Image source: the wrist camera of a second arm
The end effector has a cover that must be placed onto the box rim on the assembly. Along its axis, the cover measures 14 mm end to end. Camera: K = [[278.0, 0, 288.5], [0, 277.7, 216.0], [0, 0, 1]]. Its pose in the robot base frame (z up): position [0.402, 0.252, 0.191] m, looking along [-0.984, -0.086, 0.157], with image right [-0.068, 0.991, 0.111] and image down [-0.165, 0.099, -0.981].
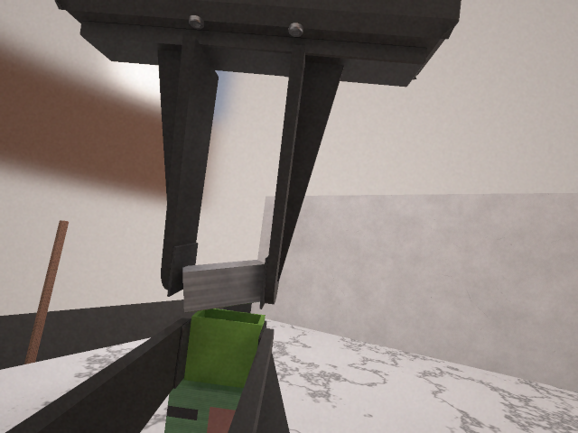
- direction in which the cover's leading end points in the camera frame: [0.04, 1.00, -0.02]
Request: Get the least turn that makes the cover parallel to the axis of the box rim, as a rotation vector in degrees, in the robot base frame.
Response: [-9, -1, 1]
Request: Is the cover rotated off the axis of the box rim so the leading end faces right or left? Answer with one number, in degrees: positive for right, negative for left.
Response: +9
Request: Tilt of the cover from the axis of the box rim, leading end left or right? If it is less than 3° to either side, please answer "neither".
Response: right
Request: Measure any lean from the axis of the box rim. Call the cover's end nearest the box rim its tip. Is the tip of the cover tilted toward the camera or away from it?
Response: toward
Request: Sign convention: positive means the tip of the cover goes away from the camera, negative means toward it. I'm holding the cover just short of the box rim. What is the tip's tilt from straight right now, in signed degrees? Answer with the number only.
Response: -2
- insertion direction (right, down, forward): [-0.12, 0.99, -0.02]
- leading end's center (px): (225, 301)
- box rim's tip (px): (230, 315)
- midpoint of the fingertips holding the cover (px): (222, 295)
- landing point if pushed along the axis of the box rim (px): (223, 315)
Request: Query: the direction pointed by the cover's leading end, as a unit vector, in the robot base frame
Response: [-0.15, 0.14, -0.98]
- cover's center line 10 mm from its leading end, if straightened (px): (228, 274)
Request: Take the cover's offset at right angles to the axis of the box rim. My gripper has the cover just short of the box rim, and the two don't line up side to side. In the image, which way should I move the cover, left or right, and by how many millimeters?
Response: Right, 2.4 mm
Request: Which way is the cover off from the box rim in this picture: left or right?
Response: left
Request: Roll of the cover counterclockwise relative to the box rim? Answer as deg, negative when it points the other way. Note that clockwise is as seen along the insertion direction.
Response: +23
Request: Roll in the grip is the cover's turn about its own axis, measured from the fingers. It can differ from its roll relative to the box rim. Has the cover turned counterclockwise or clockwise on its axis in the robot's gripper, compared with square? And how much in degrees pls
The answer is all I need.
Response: counterclockwise, 24°
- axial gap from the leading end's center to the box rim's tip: 5.2 mm
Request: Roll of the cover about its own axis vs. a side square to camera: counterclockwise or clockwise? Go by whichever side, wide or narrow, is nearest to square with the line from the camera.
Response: counterclockwise
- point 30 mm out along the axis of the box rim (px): (239, 236)
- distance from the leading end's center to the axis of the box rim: 2.4 mm
